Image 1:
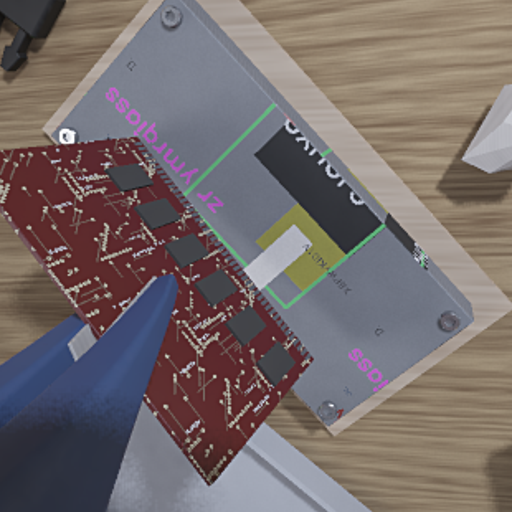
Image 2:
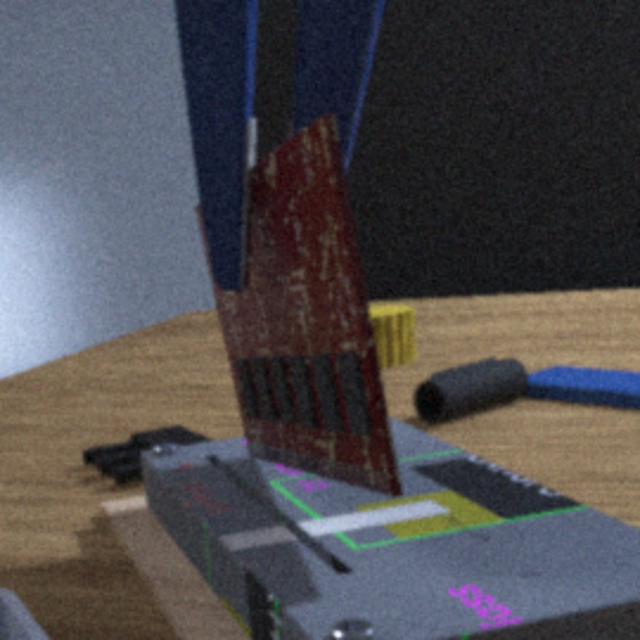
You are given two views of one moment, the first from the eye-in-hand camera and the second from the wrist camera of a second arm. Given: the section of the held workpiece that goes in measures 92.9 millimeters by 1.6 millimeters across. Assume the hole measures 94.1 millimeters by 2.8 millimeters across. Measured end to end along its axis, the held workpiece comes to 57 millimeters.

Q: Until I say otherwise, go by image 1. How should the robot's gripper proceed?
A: Swing the held workpiece's tail end 9° right and 2° toward the bottom of the picture, pivoting on its leading end. Shift the held workpiece 10.1 mm left and 1.2 mm toward the bottom of the picture. Then push it straight in.
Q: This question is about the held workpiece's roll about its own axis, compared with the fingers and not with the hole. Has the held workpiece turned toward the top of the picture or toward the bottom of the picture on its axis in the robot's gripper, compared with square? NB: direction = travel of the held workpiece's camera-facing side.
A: Up
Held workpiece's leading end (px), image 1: [222, 246]
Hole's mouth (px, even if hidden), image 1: [202, 242]
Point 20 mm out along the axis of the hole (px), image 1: [174, 262]
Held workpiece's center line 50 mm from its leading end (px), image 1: [106, 304]
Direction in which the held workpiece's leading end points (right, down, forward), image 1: [0.32, -0.18, 0.93]
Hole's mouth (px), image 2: [265, 503]
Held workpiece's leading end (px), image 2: [311, 472]
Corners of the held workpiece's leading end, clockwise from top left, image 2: [251, 457], [258, 455], [397, 494], [388, 496]
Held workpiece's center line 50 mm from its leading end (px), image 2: [257, 210]
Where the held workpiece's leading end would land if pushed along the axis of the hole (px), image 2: [313, 504]
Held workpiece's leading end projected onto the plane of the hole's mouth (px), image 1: [230, 240]
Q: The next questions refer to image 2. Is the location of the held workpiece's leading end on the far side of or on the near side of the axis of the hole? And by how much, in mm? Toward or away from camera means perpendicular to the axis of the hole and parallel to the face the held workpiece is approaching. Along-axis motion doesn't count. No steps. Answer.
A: Near side, 3.4 mm
